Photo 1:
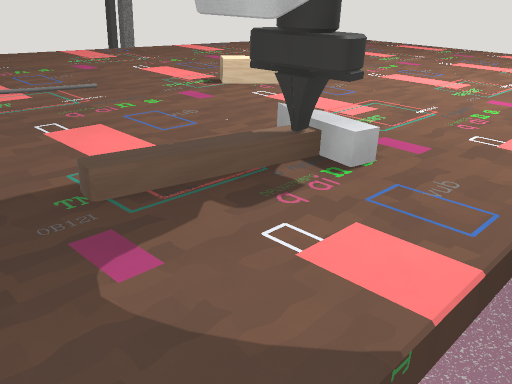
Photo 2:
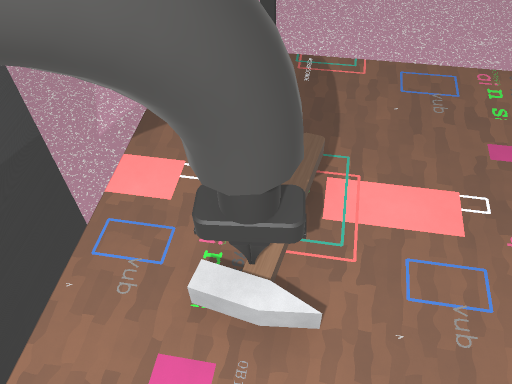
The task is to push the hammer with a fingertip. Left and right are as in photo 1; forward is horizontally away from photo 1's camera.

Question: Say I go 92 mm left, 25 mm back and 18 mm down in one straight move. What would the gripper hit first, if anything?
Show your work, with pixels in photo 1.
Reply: Path of the gripper's tip: [299, 129] to [178, 156]
Height above the table: 23 mm to 5 mm
After 12 mm, a finger hits the hammer at [290, 131].
Answer: The hammer
